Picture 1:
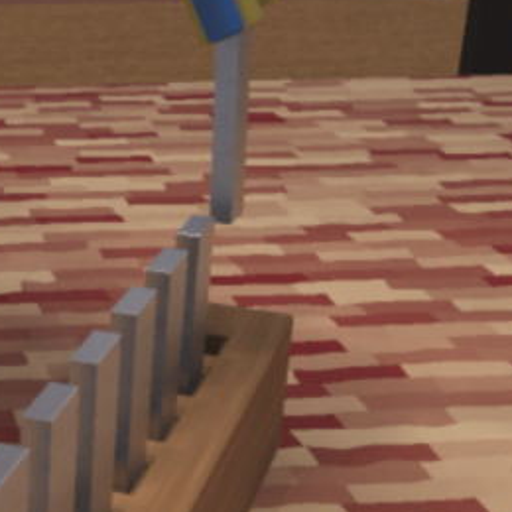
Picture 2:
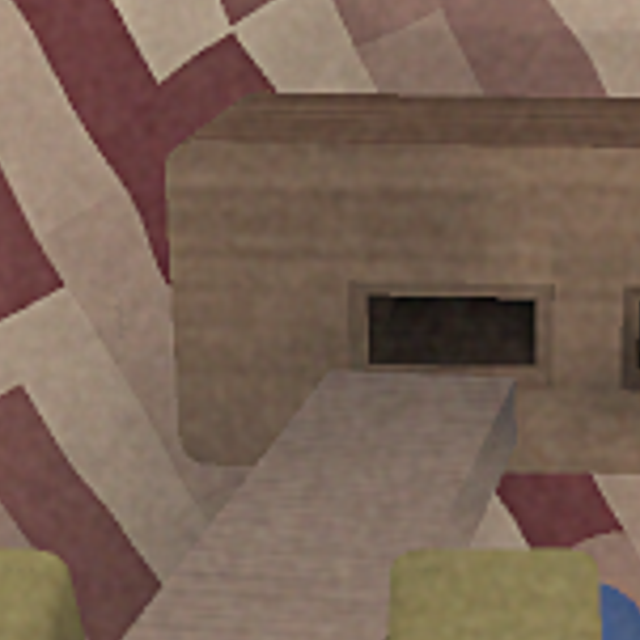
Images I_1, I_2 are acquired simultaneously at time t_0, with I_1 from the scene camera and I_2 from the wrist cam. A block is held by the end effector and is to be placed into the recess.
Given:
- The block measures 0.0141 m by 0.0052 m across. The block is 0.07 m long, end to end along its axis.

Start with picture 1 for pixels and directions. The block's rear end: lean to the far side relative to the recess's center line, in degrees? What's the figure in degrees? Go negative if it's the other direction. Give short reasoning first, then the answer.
If it were straight, the block would be seen about 72° from end-on
It's seen about 79° from end-on
Its rear end leans 79 - 72 = 7° to the far side, so its tip points to the near side
=> 7

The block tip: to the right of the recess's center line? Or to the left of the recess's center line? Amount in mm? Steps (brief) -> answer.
Tip at (226, 218), recess at (209, 340)
Gap along the axis ≈ 31.8 mm
Pushed straight in, it lands at (216, 341)
Its miss has a component of 6.7 px right
Scale that way ≈ 4.12 px/mm
Offset = 6.7 / 4.12 = 1.6 mm
=> 1.6 mm right

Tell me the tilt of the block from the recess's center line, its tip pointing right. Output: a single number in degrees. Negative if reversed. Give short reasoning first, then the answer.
Tip at (226, 218)
30 mm back along its center line: (231, 90)
If it were straight, that would be at (237, 93)
The difference has a component of 5.4 px left
At about 4.43 px/mm, that's 5.4 / 4.43 = 1.2 mm
Its rear end leans asin(1.2 / 30) = 2° that way, so its tip points right
=> 2

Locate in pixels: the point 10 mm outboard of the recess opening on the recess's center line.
(212, 302)

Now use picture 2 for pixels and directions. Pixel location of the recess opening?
(450, 335)

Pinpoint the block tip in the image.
(423, 406)

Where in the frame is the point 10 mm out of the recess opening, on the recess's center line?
(442, 361)

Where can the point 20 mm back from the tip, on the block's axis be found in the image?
(366, 500)

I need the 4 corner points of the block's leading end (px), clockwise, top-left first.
(329, 369), (516, 377), (516, 443), (332, 435)

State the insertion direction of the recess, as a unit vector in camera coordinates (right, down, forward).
[0.04, -0.39, 0.92]

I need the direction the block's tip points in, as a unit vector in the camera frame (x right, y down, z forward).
[0.15, -0.45, 0.88]

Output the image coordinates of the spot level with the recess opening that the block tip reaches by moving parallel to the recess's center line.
(451, 316)

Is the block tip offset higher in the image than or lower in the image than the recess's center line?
higher
